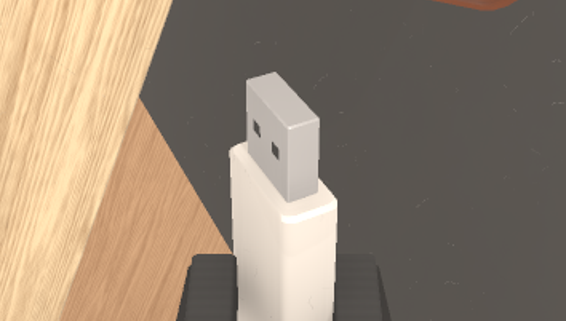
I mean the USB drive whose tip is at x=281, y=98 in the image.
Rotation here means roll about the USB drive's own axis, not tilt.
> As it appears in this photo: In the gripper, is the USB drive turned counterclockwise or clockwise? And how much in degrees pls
counterclockwise, 27.2°
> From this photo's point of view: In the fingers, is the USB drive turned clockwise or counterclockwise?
counterclockwise
